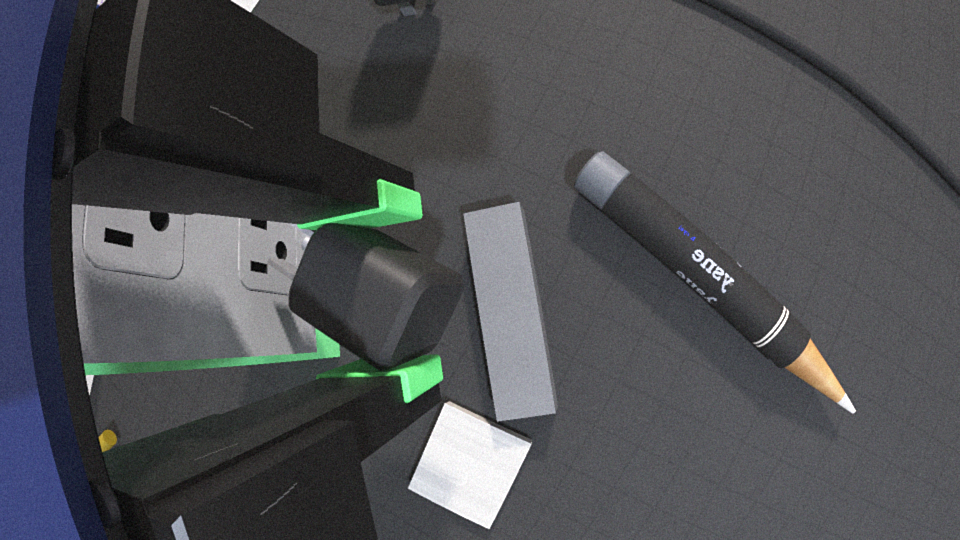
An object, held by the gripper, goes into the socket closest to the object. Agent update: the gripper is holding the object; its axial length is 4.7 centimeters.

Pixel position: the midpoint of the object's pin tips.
[293, 241]
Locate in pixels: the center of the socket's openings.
[269, 247]
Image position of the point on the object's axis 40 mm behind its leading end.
[406, 308]
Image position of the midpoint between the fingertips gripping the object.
[388, 291]
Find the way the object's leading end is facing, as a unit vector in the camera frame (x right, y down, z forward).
[-0.86, -0.45, 0.22]
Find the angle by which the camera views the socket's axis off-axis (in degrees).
53 deg
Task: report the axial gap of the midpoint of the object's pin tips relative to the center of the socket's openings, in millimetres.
8.1 mm
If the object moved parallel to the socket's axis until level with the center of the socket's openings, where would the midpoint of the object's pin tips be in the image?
[271, 245]
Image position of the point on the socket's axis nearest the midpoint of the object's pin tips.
[291, 243]
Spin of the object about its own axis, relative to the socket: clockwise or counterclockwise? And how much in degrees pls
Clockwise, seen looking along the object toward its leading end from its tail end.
counterclockwise, 7 deg
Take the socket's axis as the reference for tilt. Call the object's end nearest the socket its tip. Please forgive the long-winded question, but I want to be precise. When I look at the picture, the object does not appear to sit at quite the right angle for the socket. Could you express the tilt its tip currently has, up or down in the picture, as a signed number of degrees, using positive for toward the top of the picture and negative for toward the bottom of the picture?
+32°
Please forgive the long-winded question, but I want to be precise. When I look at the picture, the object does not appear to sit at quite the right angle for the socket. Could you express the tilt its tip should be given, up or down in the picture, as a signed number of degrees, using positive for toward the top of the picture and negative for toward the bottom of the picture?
-32°
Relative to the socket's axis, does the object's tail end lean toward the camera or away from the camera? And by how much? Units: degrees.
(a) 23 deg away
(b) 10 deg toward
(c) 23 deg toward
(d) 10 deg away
b
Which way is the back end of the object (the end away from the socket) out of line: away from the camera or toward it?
Toward it
